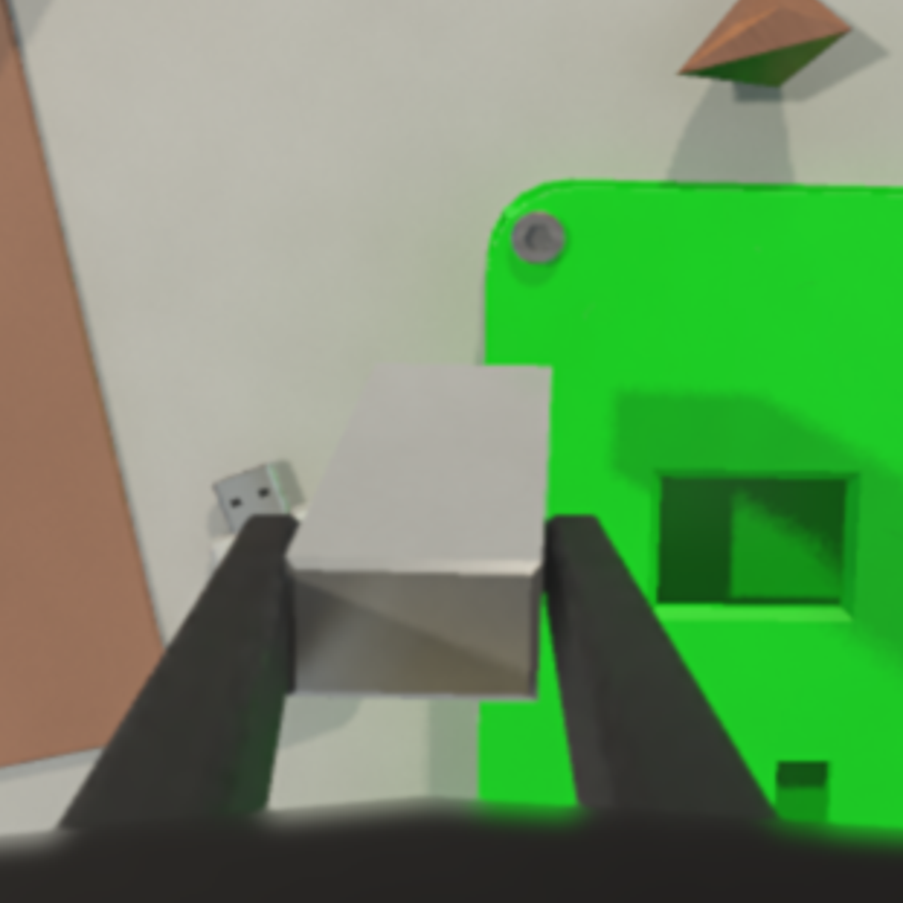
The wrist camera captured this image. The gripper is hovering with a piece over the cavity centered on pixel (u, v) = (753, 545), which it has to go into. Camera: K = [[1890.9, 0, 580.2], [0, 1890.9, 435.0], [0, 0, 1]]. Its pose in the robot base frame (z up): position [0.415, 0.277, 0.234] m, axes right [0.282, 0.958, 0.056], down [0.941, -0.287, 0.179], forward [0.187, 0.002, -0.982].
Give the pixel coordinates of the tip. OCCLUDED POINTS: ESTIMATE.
[463, 413]

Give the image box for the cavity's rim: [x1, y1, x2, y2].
[657, 478, 850, 611]

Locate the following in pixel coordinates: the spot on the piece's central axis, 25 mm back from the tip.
[445, 492]

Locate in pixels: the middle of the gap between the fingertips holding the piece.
[423, 557]

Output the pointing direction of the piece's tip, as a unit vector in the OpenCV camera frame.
[0.00, -0.25, 0.97]

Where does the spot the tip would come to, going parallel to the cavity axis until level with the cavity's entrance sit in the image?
[465, 348]

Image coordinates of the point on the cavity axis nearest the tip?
[822, 657]

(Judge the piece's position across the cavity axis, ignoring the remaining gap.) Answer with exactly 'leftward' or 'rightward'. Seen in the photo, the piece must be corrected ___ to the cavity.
rightward

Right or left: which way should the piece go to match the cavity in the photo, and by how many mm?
Right, 32.8 mm

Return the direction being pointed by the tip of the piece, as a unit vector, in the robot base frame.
[-0.06, 0.07, -1.00]

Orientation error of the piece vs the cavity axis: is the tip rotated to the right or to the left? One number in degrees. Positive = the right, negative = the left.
3

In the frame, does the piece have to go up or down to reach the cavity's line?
It has to go down in the frame.

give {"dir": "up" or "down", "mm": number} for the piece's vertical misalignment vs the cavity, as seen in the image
{"dir": "up", "mm": 23.1}

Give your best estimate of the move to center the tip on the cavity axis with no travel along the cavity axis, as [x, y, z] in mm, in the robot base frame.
[31.4, 24.9, 0.0]

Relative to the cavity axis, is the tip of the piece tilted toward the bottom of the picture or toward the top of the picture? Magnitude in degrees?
Up, 4°

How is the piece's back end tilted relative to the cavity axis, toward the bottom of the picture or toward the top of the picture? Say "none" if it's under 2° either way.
Down
